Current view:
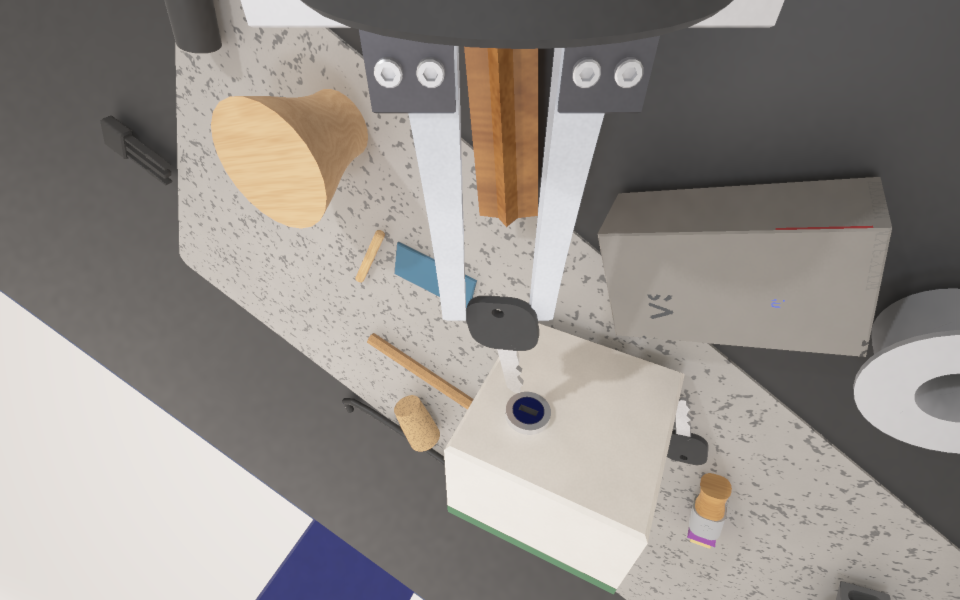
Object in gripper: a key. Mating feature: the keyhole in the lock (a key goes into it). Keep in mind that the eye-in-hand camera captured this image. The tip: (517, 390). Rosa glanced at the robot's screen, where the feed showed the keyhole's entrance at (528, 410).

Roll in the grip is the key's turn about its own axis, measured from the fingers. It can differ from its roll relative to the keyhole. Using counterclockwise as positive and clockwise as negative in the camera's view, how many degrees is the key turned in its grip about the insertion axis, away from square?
-15°
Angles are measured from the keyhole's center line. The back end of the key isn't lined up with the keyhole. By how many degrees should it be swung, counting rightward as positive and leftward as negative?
+11°
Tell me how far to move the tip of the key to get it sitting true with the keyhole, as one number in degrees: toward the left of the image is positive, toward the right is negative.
11°
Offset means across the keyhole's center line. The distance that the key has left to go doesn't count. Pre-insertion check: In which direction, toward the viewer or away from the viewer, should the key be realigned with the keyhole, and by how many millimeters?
Away from the viewer, 3 mm
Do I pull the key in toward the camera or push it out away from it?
Push it out away from the camera, 3 mm.
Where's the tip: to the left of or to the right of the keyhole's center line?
left
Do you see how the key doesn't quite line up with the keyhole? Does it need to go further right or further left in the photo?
It needs to go further right.
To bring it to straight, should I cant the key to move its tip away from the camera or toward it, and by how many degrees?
Tip toward the camera, 4°
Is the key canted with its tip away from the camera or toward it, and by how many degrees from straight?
Tip away from the camera, 4°
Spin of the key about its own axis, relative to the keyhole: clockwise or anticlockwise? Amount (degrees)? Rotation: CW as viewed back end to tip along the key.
anticlockwise, 10 deg
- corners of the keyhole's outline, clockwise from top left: (521, 404), (538, 411), (535, 416), (518, 409)
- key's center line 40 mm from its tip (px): (500, 318)
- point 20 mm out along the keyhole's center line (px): (533, 379)
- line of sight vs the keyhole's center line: 34 deg
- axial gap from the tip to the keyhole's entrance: 16 mm
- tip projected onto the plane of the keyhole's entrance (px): (514, 414)
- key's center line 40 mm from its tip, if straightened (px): (526, 313)
